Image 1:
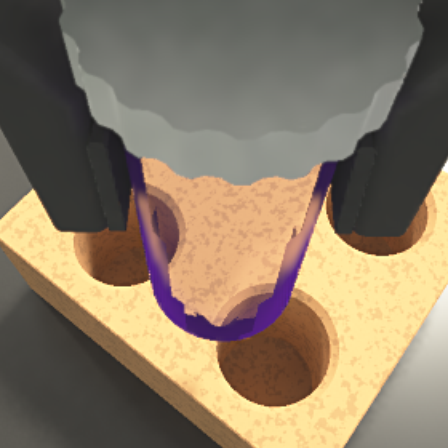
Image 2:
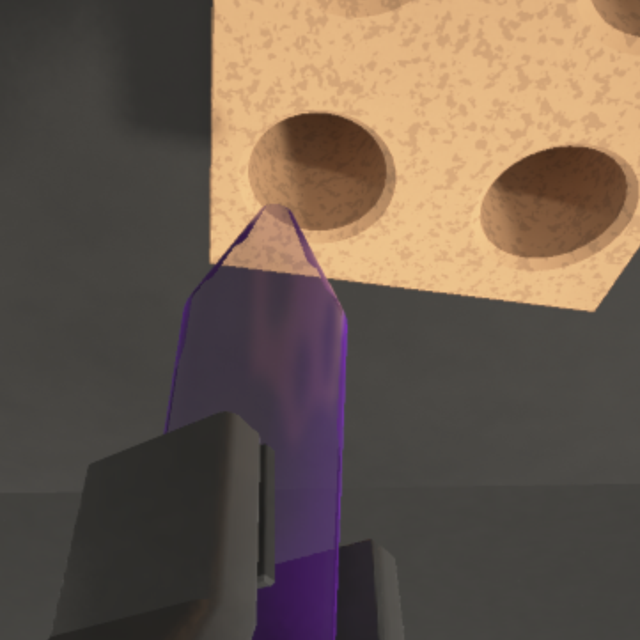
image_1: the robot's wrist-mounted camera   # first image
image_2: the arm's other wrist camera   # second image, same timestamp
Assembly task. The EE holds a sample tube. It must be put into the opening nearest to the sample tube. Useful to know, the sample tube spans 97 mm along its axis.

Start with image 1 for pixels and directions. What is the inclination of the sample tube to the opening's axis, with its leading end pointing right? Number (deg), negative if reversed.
-1.7
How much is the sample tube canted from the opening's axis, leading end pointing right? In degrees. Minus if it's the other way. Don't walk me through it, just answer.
-1.7
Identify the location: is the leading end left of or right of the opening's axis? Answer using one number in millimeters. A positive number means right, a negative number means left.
-13.6
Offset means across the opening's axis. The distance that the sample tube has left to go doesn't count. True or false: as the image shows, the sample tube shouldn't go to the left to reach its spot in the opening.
True
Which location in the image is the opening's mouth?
(273, 345)
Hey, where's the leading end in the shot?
(220, 310)
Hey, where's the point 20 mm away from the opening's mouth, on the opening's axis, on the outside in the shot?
(279, 321)
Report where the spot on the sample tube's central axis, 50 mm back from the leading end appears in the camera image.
(227, 210)
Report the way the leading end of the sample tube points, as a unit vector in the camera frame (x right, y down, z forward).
[-0.05, 0.50, 0.87]
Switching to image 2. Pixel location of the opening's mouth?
(316, 182)
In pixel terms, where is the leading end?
(275, 218)
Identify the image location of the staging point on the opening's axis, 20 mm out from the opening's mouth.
(309, 251)
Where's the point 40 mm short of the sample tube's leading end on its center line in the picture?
(257, 401)
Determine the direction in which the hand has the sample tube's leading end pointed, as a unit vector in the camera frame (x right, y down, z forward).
[0.08, -0.90, 0.43]
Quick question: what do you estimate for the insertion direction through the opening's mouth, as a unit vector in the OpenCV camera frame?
[0.10, -0.89, 0.45]
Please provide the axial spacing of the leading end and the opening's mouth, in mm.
24.7 mm
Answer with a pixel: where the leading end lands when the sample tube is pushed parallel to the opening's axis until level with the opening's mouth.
(286, 130)
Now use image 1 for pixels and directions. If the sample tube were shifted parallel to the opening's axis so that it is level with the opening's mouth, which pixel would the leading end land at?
(220, 341)
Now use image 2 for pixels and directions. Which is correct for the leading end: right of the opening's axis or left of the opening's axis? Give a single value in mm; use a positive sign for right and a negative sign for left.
-7.2
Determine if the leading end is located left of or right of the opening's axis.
Left
